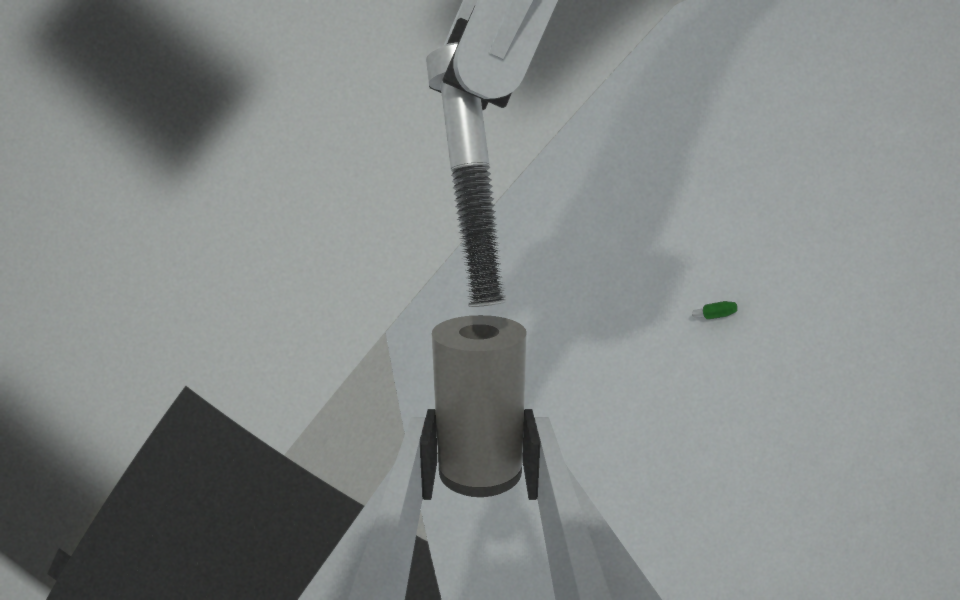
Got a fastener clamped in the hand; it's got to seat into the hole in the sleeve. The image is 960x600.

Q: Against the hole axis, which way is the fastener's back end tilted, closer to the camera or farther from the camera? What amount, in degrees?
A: 15° farther
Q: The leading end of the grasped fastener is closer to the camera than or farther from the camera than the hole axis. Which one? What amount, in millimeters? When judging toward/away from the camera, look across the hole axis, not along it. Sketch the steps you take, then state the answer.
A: Tip at (487, 304), hole at (479, 331)
Gap along the axis ≈ 7.5 mm
Pushed straight in, it lands at (487, 339)
Its miss has a component of 7.9 px closer to the camera
Scale that way ≈ 1.86 px/mm
Offset = 7.9 / 1.86 = 4.2 mm
So: 4.2 mm closer
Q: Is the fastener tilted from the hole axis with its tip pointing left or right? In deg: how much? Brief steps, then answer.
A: Tip at (487, 304)
30 mm back along its center line: (468, 154)
If it were straight, that would be at (486, 149)
The difference has a component of 18.6 px left
At about 5.24 px/mm, that's 18.6 / 5.24 = 3.5 mm
Its back end leans asin(3.5 / 30) = 7° that way, so its tip points right
So: 7° right
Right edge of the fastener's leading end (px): (506, 302)
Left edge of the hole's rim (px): (458, 331)
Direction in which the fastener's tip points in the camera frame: [0.13, 0.99, 0.06]
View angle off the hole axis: 68°
